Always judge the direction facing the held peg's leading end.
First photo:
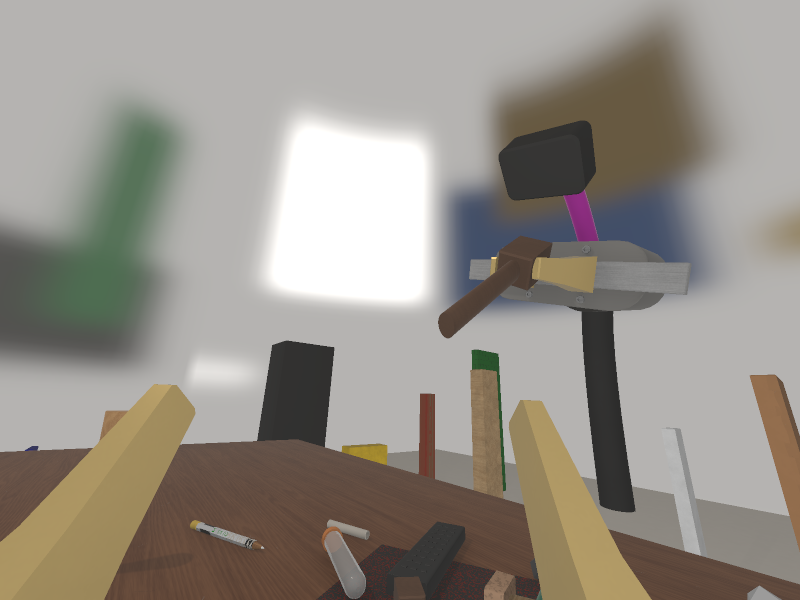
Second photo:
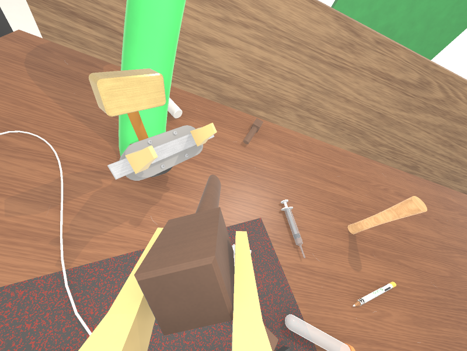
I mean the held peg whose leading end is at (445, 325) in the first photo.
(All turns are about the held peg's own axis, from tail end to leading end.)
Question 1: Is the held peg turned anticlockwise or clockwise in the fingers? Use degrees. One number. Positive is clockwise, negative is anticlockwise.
+16
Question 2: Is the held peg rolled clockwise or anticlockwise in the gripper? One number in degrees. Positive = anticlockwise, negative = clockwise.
-16
